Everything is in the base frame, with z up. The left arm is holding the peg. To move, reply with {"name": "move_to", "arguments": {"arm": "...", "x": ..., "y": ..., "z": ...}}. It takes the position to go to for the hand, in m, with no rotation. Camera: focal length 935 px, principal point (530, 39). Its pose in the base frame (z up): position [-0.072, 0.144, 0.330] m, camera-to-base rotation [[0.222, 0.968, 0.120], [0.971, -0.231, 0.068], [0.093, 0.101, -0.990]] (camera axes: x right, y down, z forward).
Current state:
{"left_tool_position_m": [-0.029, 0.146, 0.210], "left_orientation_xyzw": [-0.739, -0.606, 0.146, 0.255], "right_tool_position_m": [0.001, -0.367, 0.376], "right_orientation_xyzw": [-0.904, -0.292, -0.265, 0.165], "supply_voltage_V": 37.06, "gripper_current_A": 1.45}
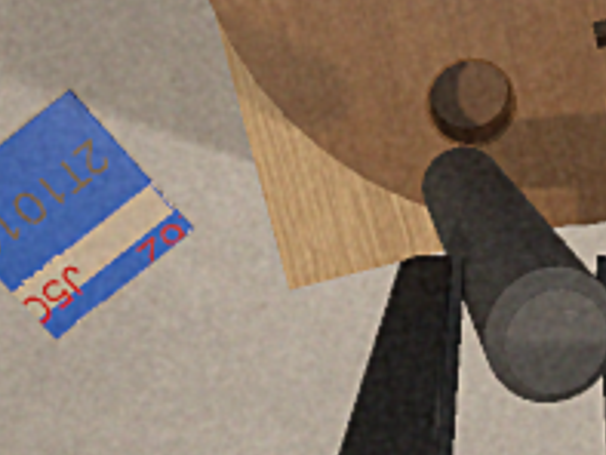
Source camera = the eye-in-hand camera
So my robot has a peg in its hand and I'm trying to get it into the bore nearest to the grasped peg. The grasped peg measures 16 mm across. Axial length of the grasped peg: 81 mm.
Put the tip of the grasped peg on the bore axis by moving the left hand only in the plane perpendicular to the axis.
{"name": "move_to", "arguments": {"arm": "left", "x": -0.040, "y": 0.151, "z": 0.210}}

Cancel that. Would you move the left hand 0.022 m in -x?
{"name": "move_to", "arguments": {"arm": "left", "x": -0.051, "y": 0.146, "z": 0.210}}
